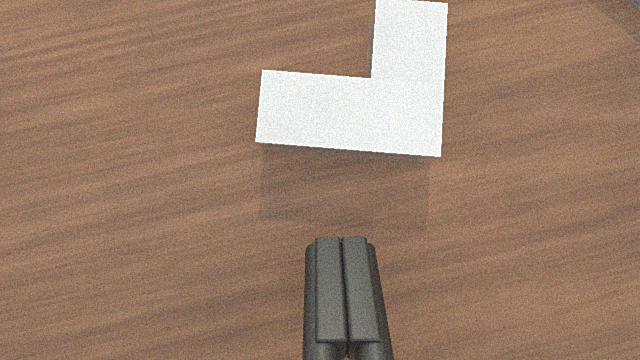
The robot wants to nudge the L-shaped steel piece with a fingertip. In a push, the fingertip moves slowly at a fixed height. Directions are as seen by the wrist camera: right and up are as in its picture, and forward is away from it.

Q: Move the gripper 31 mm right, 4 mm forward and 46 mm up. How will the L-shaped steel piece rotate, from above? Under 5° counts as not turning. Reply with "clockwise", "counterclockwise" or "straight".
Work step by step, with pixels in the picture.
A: The push goes from (340, 247) to (413, 134).
In the picture, it goes mostly up.
The center of mass is at (366, 97). Projected to the push's height, it's at (367, 93).
The push's line passes right of the center of mass.
Pushing up, right of the center of mass, turns it counterclockwise.
Answer: counterclockwise
